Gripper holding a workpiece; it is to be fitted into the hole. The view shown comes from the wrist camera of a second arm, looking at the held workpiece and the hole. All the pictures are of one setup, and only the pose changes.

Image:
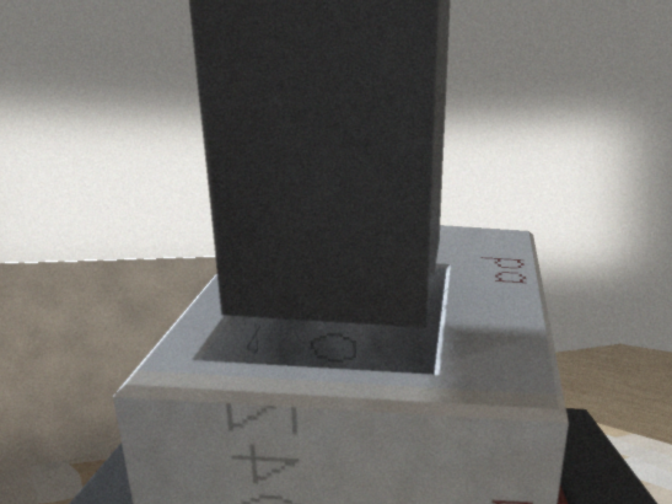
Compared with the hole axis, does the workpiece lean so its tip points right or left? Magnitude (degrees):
0°

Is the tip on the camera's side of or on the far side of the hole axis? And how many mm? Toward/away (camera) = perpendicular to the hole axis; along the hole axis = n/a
1.3 mm to the camera's side

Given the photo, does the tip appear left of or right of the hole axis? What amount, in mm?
0.4 mm right

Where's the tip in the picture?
[345, 272]

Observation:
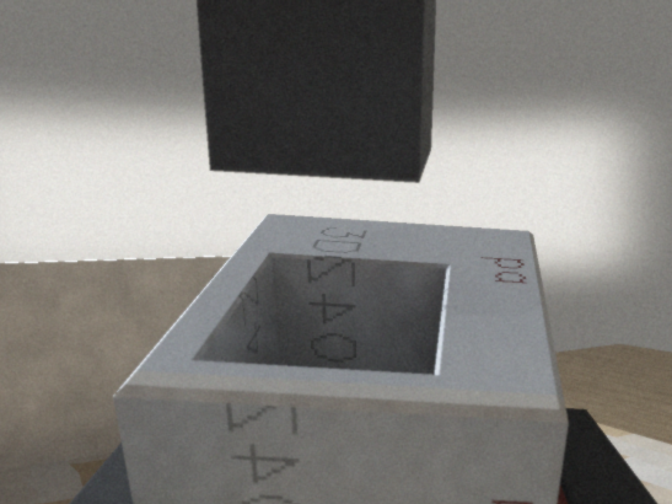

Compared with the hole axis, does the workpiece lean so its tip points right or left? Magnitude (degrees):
1° left

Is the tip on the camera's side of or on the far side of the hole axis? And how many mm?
2.8 mm to the far side

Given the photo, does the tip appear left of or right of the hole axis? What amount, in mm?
0.1 mm left

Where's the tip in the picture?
[337, 158]

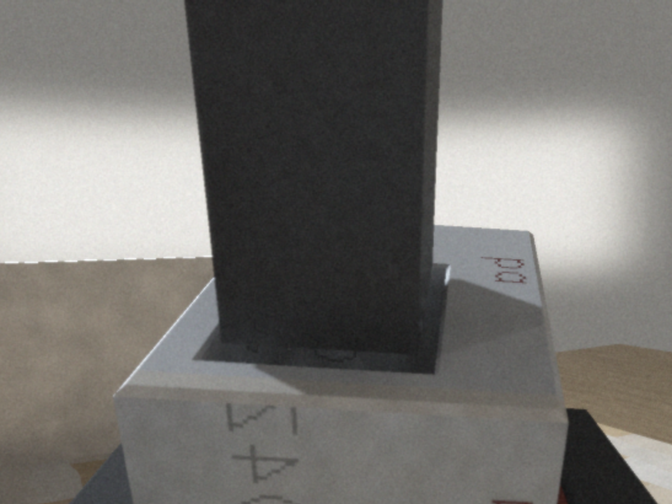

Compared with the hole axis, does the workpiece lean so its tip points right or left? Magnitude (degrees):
0°

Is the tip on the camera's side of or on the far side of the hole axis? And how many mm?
0.0 mm

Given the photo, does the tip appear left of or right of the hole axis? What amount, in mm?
0.0 mm

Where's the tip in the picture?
[341, 297]
